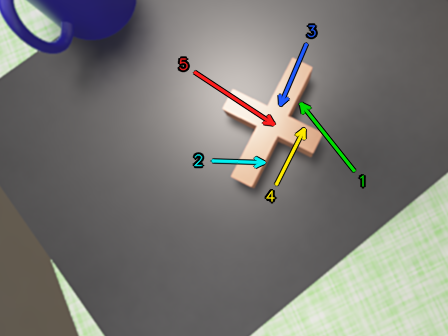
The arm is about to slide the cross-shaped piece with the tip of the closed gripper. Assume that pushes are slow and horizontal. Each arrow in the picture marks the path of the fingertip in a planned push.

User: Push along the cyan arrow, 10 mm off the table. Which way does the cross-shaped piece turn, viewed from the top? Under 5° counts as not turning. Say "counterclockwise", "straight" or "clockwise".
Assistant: counterclockwise
